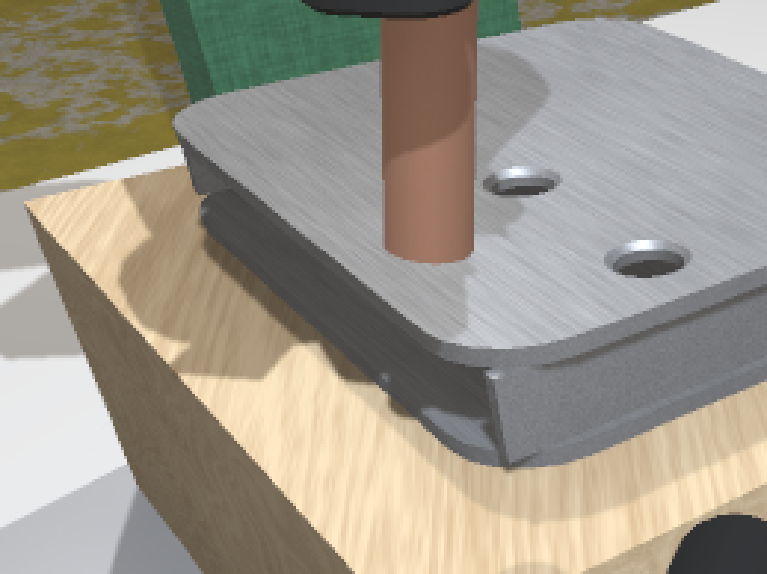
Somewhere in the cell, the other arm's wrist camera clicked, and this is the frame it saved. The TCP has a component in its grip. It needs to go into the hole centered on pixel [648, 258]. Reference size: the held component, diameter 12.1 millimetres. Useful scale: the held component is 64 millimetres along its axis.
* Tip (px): (429, 247)
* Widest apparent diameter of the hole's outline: 72 px
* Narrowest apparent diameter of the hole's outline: 31 px
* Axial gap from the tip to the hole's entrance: 19.1 mm
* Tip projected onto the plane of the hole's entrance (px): (453, 362)
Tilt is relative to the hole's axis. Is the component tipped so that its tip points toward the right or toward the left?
Its tip points toward the left.
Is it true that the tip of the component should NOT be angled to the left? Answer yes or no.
yes
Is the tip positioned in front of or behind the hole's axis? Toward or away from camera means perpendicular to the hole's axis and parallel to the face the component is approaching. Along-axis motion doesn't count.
In front
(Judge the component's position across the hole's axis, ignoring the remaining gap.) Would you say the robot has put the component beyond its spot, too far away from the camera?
No
